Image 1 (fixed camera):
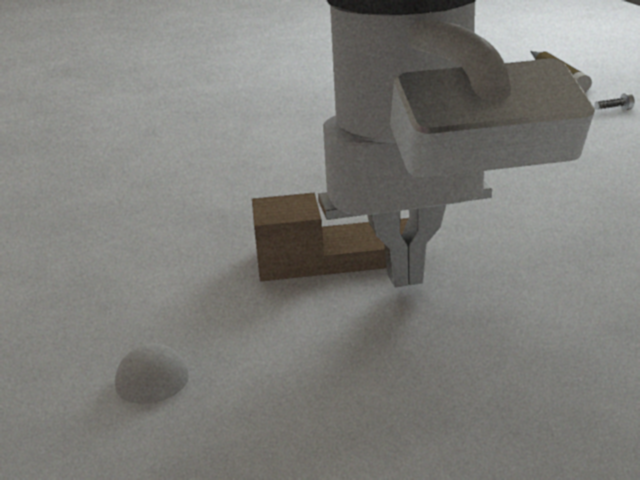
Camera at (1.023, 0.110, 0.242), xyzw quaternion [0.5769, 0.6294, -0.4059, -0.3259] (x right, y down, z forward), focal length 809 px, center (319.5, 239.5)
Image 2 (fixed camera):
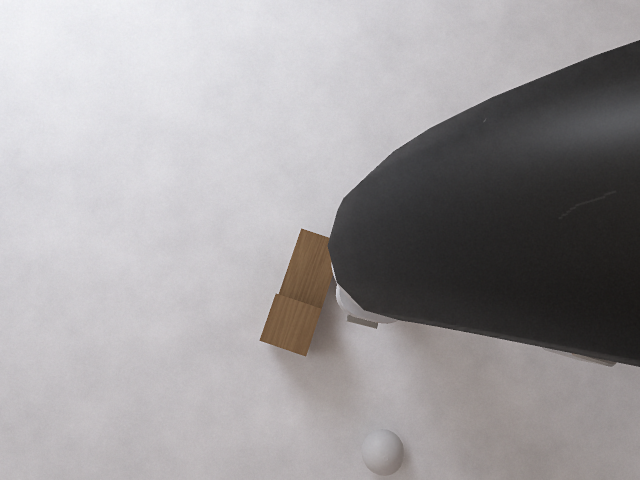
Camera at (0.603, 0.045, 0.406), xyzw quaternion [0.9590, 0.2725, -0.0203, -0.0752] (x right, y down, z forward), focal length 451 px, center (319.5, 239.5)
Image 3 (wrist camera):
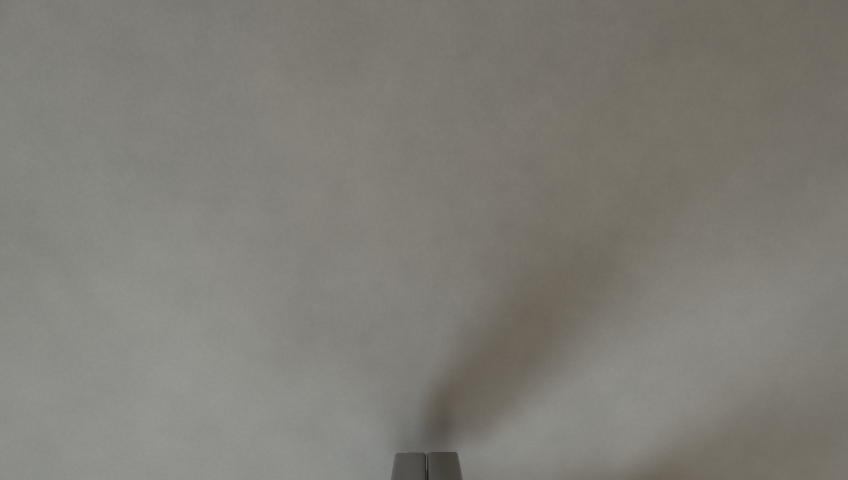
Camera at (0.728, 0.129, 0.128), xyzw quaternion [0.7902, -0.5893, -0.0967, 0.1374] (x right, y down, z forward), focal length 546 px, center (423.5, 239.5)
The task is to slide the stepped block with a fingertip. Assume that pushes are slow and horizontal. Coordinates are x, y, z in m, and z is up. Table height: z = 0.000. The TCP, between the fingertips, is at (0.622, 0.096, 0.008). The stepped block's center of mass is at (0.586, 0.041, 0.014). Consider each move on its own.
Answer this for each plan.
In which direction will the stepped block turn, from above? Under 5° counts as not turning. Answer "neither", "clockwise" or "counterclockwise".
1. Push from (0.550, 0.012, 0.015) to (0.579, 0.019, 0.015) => counterclockwise
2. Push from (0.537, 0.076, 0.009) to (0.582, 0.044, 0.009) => clockwise
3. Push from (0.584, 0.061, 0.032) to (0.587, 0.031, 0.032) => neither
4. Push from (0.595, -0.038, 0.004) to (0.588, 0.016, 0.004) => neither
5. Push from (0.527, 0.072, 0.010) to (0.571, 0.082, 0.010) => clockwise
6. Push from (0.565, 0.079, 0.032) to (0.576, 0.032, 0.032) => counterclockwise
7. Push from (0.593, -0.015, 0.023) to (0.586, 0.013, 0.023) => neither
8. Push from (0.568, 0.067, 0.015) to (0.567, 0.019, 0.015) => counterclockwise
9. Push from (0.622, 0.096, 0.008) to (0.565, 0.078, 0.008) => counterclockwise
